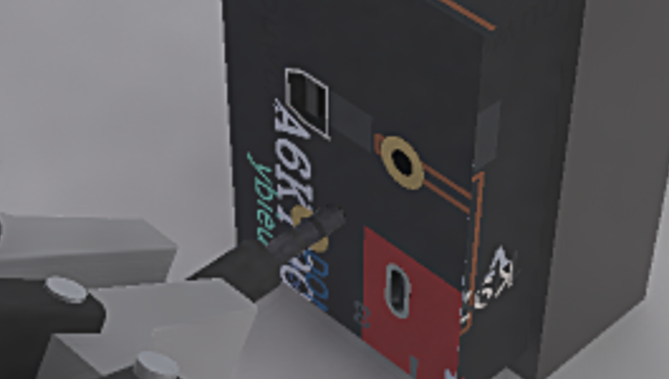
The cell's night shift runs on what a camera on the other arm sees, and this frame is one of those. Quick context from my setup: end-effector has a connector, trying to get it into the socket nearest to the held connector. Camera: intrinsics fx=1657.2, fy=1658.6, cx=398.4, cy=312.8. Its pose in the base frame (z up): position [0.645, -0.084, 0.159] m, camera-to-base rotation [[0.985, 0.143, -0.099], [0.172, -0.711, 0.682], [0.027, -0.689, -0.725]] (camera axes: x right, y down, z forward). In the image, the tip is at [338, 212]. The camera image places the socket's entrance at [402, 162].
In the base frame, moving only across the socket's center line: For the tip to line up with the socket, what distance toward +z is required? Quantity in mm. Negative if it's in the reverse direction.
-2
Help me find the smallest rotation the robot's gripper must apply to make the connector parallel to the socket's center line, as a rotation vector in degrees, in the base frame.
[0, 0, 0]
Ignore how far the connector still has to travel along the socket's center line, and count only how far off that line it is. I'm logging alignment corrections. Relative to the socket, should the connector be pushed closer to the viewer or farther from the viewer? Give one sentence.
It should be pushed farther from the viewer.
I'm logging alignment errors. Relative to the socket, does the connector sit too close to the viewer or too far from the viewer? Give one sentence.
It sits too close to the viewer.
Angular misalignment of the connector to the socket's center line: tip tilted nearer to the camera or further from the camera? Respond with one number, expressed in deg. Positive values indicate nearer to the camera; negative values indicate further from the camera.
0
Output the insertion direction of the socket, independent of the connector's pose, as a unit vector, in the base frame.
[0.56, 0.83, 0.00]
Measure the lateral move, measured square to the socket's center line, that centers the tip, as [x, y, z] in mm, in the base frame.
[-2.0, 1.4, -1.8]
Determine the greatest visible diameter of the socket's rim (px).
30
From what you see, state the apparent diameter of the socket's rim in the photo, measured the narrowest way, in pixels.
17
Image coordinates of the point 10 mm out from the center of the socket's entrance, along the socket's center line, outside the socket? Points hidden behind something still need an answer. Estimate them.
[352, 196]
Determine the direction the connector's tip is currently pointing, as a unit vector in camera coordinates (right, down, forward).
[0.70, -0.51, 0.51]
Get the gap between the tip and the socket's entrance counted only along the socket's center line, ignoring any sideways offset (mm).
15
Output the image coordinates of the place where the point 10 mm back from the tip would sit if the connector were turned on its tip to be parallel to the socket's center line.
[284, 248]
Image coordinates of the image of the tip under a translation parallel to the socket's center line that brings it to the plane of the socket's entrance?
[415, 161]
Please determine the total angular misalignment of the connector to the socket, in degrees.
0
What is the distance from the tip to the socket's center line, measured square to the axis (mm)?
3
